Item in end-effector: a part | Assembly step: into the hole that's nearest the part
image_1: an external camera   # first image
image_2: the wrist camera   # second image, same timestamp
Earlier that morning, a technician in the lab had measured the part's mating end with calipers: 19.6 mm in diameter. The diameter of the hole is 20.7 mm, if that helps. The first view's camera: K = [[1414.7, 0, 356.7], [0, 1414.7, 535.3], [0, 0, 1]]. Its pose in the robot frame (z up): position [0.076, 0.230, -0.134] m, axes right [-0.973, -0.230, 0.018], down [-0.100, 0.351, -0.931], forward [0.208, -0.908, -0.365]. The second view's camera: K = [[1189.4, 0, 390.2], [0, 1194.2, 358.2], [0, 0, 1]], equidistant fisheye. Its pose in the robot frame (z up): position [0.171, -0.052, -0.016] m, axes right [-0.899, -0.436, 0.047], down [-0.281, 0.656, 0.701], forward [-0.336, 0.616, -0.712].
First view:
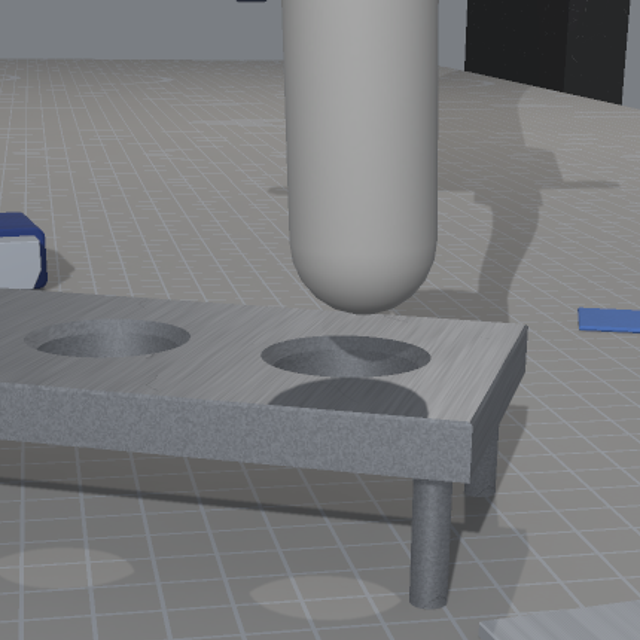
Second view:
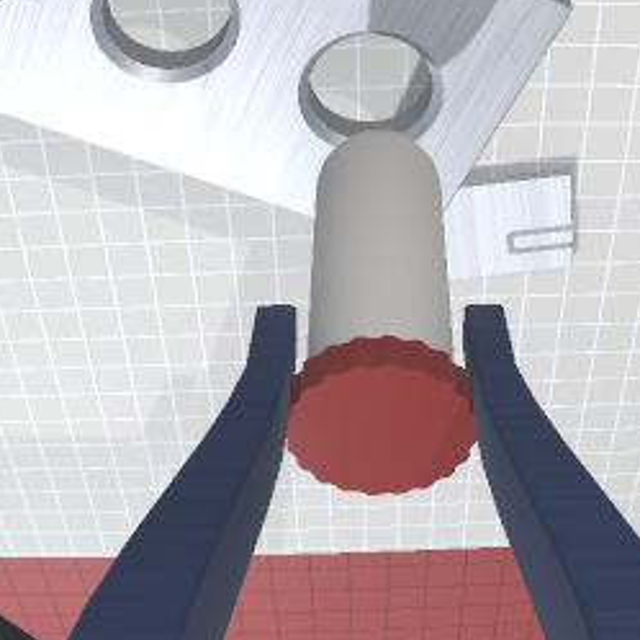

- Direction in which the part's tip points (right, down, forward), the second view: [-0.01, -0.70, 0.71]
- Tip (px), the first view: (364, 311)
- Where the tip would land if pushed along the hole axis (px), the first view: (363, 367)
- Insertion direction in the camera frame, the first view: [-0.02, 0.93, 0.36]
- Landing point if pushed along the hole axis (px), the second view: (376, 130)

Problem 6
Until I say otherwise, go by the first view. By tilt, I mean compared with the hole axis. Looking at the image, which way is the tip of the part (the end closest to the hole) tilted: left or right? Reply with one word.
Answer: right

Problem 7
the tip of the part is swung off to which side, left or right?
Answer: right
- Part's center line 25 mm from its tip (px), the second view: (379, 255)

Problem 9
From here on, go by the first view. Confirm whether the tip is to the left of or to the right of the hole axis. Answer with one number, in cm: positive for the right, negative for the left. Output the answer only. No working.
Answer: 0.24

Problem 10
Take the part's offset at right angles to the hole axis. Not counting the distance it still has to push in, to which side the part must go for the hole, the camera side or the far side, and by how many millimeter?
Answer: To the far side, 6.8 mm.

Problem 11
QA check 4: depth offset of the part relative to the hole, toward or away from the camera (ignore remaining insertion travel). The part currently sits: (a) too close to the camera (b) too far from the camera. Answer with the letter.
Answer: a
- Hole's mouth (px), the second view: (370, 94)
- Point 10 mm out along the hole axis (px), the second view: (373, 127)
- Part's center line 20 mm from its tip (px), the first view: (362, 159)
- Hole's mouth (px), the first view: (345, 355)
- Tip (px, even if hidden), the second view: (378, 157)
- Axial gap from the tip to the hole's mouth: 0.78 cm

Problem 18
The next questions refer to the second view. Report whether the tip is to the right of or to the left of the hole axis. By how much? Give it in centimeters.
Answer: Right, 0.05 cm
